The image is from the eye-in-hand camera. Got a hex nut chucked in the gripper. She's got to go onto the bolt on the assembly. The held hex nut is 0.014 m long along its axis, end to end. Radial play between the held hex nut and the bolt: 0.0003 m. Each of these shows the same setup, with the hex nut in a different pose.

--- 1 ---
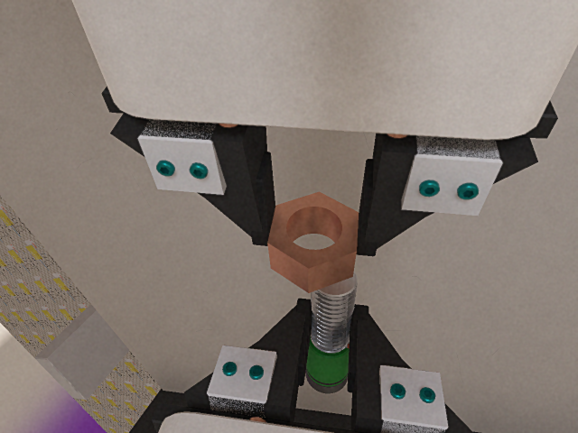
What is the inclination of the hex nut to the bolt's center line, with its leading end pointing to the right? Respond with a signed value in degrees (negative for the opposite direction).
0
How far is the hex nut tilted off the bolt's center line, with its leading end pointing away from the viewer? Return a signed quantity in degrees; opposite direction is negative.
7
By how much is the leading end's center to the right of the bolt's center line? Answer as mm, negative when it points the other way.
-7.2
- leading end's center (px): (313, 253)
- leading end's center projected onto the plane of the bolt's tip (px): (313, 275)
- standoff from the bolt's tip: 10.9 mm

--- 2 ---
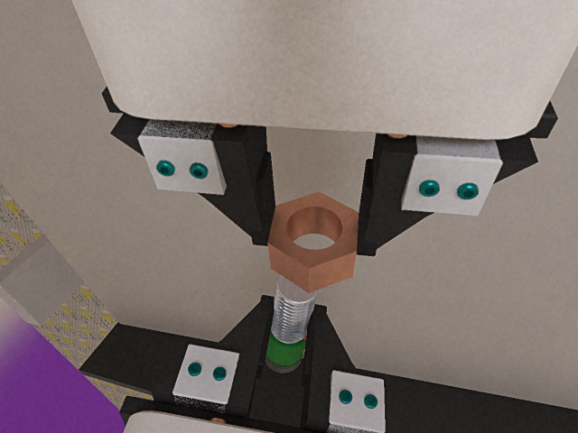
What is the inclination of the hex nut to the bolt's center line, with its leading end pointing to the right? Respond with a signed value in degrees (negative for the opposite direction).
8
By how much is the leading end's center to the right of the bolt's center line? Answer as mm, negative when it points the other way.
2.9
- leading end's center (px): (313, 253)
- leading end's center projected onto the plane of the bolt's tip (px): (306, 284)
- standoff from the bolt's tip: 19.9 mm

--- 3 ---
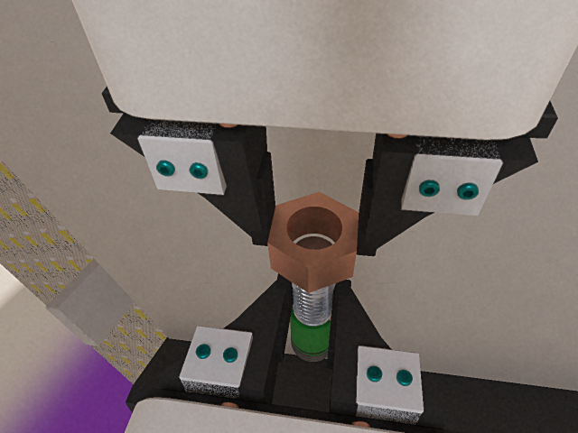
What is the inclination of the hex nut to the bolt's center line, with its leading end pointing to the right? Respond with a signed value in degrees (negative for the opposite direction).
0
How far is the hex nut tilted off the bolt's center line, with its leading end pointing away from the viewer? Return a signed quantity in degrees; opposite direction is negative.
0
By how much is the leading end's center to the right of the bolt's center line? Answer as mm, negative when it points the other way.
0.0
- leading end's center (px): (313, 253)
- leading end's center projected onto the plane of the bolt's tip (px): (313, 254)
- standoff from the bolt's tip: 0.2 mm

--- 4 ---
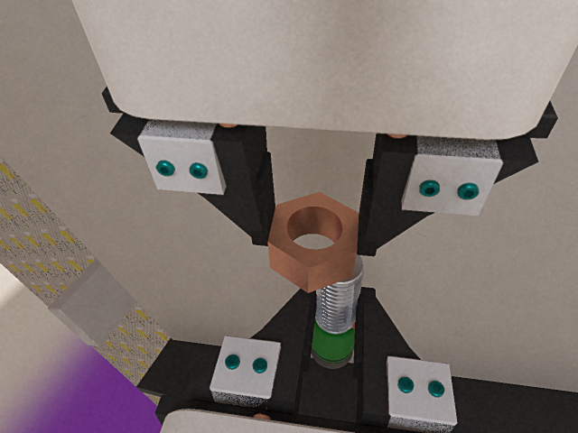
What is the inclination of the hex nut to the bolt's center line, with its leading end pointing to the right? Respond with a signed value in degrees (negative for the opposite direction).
-1
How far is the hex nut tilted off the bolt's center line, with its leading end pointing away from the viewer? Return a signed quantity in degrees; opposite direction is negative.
-1
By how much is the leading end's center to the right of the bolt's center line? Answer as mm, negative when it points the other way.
-8.8
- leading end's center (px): (313, 253)
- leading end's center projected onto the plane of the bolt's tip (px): (313, 257)
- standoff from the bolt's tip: 2.0 mm

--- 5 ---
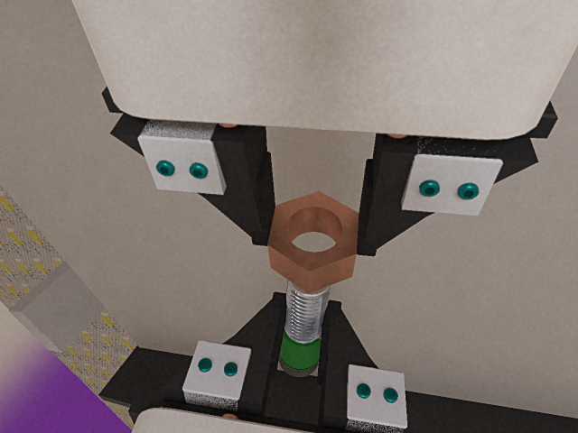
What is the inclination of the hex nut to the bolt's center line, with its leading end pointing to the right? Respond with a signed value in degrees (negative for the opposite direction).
3
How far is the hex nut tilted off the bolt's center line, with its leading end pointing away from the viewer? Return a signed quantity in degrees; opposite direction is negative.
6
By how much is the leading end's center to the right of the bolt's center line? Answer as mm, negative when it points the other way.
0.1
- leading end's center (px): (313, 252)
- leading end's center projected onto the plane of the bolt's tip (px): (310, 276)
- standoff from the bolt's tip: 13.7 mm

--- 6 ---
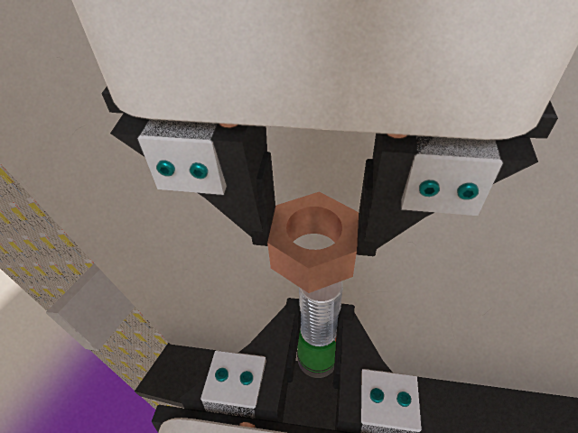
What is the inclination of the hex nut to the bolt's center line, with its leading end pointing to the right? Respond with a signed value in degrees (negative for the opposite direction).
0
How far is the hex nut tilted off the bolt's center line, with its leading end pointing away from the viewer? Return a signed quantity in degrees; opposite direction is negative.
0
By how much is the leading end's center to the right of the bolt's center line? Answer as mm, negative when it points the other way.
-2.6
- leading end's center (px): (313, 253)
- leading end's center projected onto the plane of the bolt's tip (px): (313, 282)
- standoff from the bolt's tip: 17.2 mm

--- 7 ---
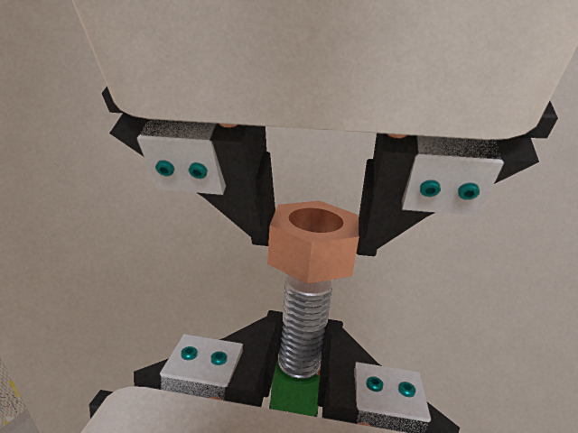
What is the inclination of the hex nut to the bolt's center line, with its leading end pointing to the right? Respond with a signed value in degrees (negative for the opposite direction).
0
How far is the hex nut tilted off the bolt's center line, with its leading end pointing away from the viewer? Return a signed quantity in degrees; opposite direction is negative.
0
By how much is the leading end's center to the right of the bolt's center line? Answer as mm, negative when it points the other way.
-0.2
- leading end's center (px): (311, 258)
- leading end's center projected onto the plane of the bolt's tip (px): (308, 280)
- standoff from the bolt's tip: 8.5 mm

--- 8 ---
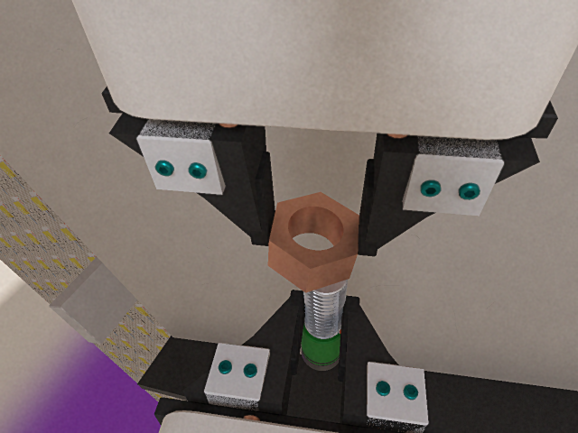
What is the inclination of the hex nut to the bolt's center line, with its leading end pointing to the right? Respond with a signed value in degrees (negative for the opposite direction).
-6
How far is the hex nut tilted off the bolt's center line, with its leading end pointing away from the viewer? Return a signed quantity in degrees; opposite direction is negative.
0
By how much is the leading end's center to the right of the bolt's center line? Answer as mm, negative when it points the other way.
-5.1
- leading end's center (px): (311, 253)
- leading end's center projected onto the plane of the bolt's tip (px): (310, 275)
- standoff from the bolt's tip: 13.2 mm
